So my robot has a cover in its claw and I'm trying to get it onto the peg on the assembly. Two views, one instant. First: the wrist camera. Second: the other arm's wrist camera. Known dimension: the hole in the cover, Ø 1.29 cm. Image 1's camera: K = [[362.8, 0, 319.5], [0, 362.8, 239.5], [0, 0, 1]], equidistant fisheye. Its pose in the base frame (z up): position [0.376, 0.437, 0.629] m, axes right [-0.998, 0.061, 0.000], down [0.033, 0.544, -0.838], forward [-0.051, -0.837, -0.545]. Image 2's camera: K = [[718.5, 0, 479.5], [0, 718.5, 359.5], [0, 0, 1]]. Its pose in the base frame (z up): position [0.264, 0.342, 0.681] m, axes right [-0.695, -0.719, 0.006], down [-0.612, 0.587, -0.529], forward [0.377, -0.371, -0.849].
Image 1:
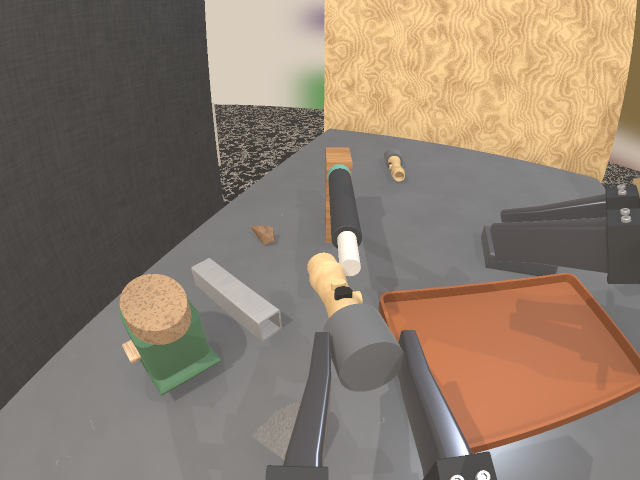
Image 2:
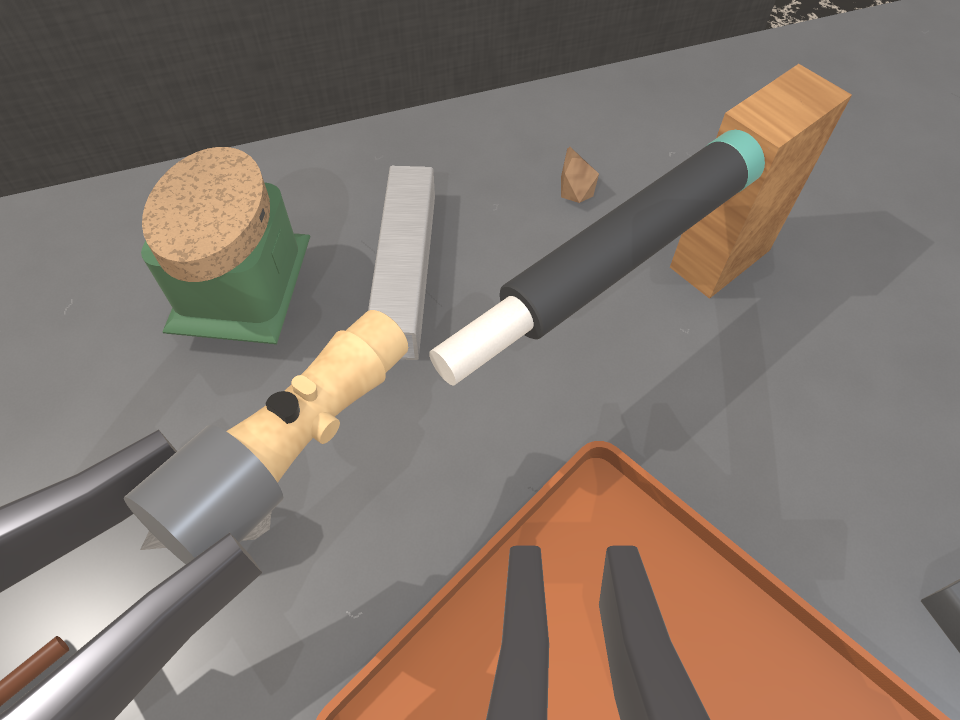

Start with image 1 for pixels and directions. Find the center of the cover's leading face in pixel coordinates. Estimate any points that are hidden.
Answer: (321, 265)
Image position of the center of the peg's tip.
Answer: (350, 267)
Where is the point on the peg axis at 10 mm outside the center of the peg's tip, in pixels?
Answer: (351, 278)
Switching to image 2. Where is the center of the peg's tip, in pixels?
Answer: (442, 368)
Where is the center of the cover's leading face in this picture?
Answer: (386, 332)
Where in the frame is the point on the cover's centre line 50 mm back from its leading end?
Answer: (257, 452)
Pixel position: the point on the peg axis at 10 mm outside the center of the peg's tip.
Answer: (415, 387)
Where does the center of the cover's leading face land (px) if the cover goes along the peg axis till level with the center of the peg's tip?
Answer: (406, 319)
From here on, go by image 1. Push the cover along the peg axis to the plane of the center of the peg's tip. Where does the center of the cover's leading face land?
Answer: (321, 258)
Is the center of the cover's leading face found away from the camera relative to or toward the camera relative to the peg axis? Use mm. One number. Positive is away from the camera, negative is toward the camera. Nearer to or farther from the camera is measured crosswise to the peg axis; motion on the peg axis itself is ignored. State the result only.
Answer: -8.1
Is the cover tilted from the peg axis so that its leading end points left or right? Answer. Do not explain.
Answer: Left
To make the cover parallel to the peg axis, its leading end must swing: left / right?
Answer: Right
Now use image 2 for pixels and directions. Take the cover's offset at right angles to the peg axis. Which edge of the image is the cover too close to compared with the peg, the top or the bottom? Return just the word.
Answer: top
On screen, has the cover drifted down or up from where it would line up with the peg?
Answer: Up
